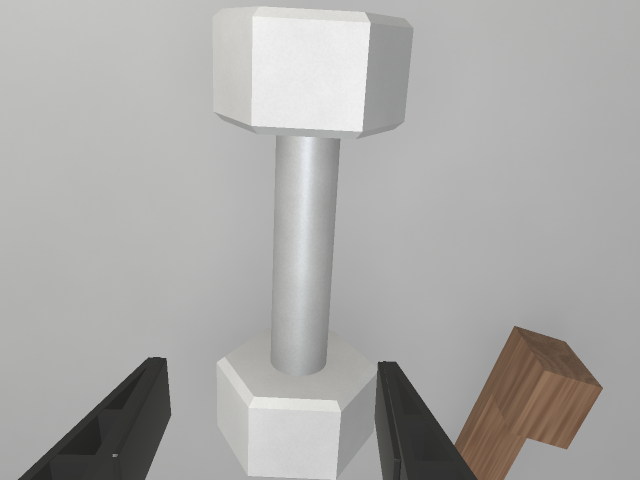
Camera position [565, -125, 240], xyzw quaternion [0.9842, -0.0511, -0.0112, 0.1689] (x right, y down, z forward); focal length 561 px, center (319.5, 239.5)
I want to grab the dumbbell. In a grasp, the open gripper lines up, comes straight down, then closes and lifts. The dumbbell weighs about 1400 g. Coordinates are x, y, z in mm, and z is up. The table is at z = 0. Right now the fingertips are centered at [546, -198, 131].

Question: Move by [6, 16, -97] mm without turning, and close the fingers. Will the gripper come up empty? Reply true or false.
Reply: true

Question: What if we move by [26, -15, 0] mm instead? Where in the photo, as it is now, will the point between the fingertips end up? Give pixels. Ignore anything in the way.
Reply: [392, 431]

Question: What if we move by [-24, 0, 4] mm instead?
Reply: [164, 408]
